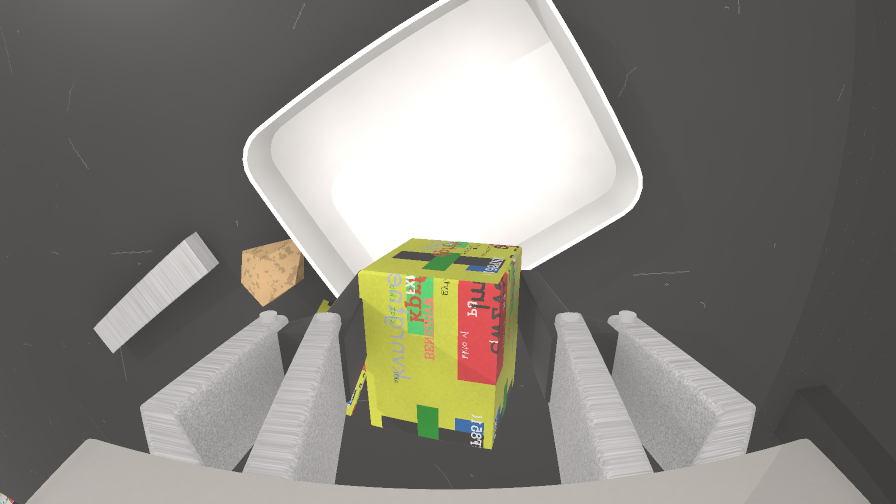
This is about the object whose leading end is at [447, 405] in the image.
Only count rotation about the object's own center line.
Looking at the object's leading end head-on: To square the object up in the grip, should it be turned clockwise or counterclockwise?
clockwise

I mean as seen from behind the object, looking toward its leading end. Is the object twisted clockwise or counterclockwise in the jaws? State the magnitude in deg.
17.0° clockwise

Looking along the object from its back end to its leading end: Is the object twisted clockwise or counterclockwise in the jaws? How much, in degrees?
17.0° clockwise

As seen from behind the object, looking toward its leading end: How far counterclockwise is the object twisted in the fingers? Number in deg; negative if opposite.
-17.0
